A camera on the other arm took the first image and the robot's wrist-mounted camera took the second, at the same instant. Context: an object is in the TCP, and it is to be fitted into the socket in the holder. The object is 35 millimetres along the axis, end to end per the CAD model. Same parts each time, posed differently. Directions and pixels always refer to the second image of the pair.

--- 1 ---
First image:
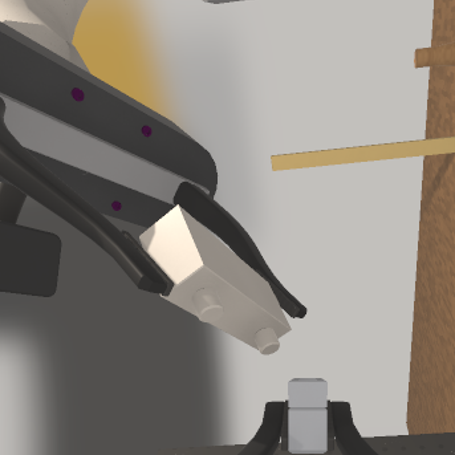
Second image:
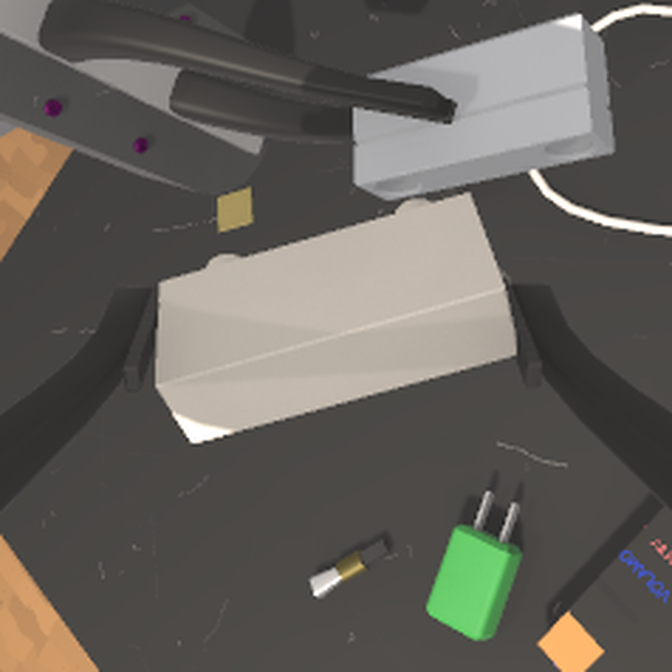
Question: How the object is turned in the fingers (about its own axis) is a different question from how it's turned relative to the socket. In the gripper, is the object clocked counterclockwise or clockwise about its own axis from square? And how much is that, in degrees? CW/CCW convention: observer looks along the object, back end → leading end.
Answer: Counterclockwise, 15°
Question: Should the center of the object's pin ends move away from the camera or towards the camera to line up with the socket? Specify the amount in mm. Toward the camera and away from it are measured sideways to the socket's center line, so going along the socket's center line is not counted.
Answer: Away, 7 mm
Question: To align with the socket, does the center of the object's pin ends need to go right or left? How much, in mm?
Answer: Right, 33 mm
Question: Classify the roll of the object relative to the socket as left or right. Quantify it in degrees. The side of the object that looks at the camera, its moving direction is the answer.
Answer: Right, 20°
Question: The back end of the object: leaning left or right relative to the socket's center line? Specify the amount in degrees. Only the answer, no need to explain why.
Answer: Right, 9°
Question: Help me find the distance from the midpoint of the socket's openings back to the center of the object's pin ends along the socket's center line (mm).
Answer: 17 mm

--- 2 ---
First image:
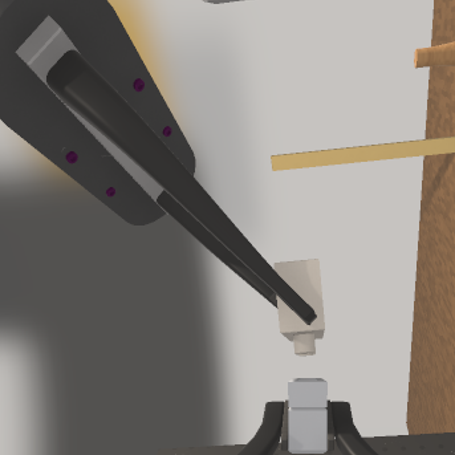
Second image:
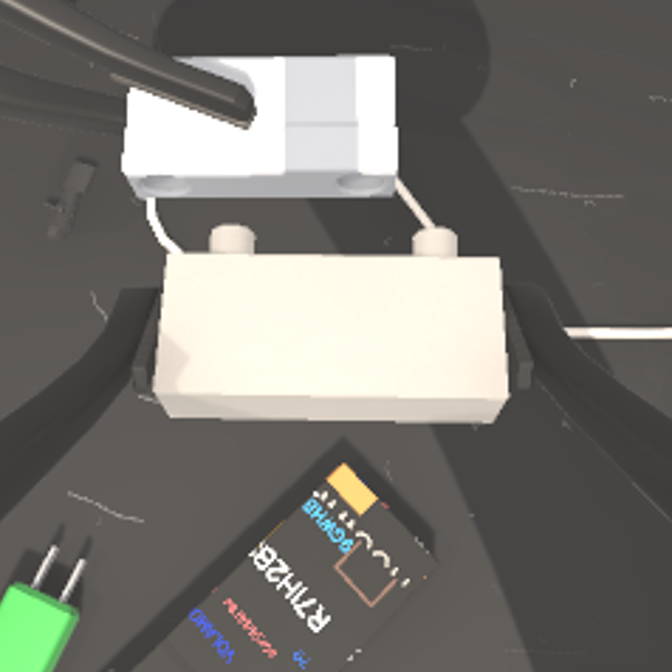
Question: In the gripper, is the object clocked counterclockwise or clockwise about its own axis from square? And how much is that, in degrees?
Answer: 0°
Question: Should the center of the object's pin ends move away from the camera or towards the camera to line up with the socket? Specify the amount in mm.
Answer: Away, 2 mm
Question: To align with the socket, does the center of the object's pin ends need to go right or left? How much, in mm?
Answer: Left, 14 mm
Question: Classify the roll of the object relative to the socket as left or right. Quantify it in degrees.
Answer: Right, 1°
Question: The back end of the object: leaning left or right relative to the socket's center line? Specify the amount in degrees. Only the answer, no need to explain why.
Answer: Left, 1°
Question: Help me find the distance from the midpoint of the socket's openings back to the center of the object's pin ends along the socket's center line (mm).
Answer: 11 mm

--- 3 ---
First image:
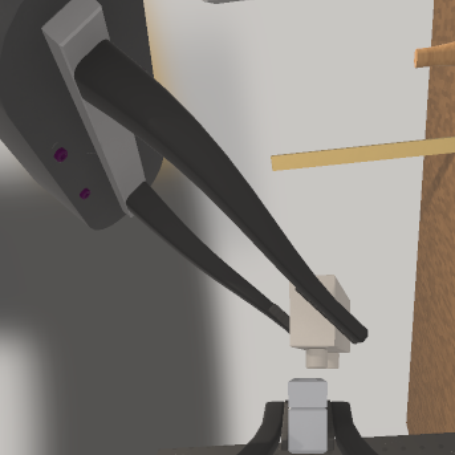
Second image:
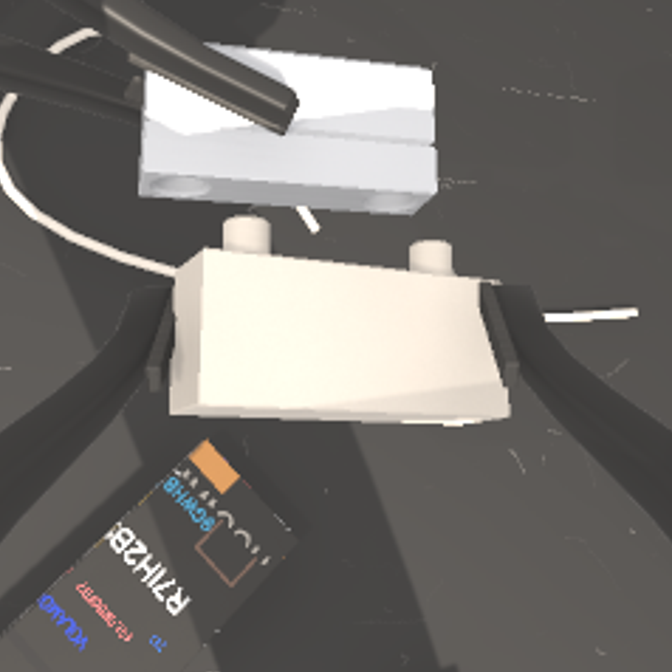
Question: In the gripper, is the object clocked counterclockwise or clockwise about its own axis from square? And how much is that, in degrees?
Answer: Clockwise, 26°
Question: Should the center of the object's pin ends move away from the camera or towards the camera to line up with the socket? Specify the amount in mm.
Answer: Towards, 10 mm
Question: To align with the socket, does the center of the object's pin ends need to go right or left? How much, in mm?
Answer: Left, 10 mm
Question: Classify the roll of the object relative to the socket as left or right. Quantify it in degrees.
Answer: Right, 11°
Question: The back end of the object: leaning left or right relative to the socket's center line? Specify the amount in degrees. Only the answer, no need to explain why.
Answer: 0°
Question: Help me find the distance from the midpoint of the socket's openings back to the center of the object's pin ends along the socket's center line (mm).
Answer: 5 mm

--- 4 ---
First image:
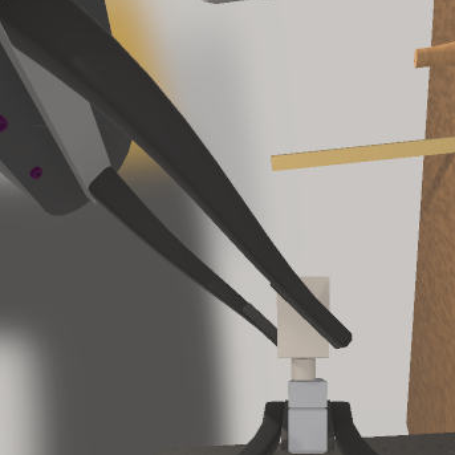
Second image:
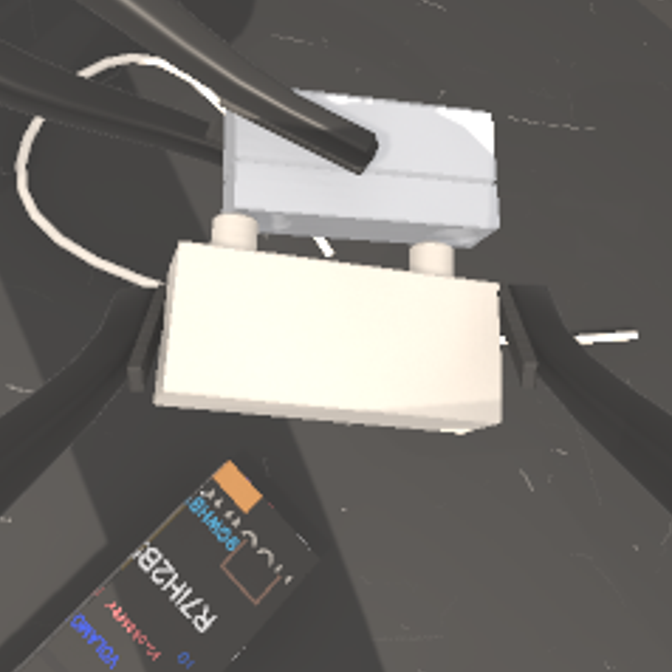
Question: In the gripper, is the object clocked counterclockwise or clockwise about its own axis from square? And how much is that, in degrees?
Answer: Clockwise, 16°
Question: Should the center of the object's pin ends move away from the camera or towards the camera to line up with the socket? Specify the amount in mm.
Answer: Away, 3 mm
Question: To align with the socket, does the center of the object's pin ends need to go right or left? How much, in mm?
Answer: Right, 5 mm
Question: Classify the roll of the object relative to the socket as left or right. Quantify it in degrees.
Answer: Left, 1°
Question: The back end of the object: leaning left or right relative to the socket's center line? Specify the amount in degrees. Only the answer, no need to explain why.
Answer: Left, 4°
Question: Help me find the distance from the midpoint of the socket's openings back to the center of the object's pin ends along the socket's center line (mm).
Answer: 2 mm

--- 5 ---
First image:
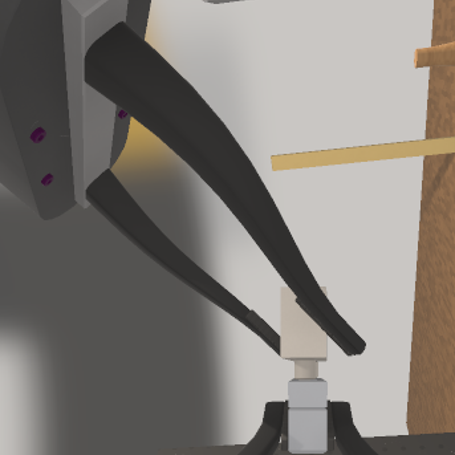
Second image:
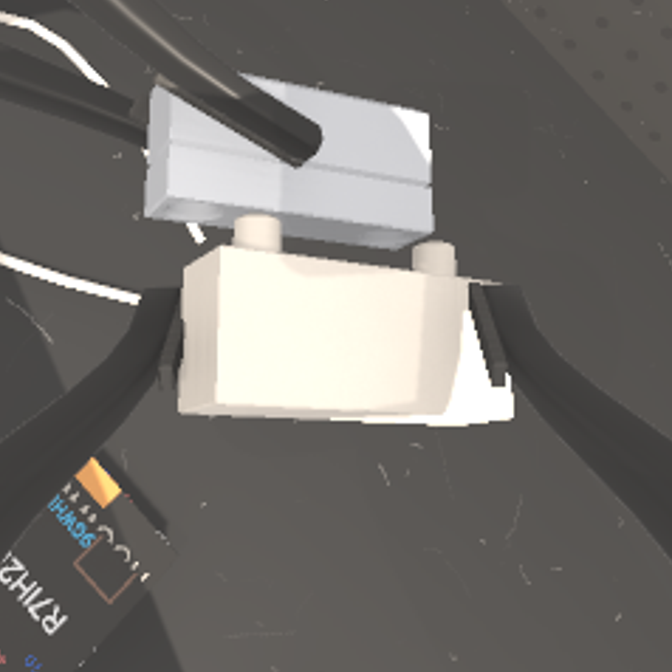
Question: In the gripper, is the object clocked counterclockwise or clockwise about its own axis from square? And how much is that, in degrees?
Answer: Clockwise, 30°
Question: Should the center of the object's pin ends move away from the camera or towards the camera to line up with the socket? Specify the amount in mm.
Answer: Towards, 5 mm
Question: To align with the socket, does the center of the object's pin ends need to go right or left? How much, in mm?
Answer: Left, 11 mm
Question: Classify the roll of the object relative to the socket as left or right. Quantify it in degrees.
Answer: Right, 3°
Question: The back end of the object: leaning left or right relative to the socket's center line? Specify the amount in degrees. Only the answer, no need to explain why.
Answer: 0°
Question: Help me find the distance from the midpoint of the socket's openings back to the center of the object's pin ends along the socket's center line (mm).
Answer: 0 mm
